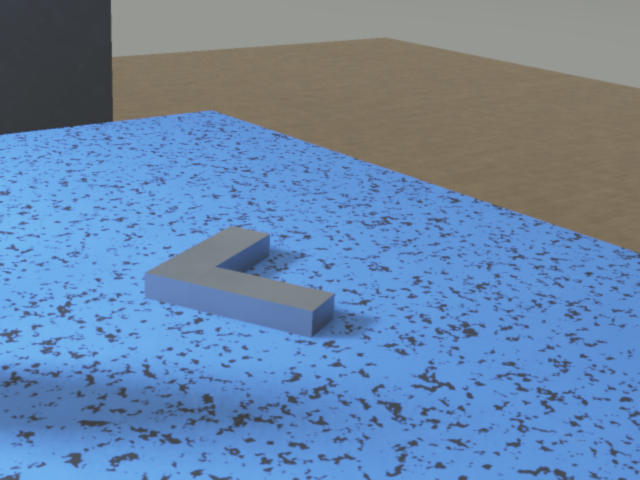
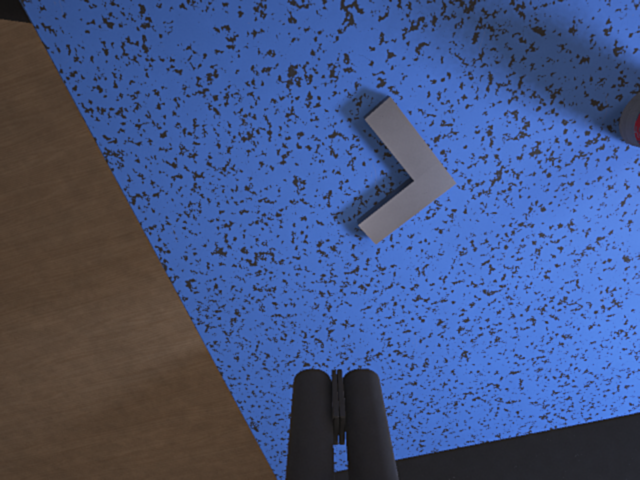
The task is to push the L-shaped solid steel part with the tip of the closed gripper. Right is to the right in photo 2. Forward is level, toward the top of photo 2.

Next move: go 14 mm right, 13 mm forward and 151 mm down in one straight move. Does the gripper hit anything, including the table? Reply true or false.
false
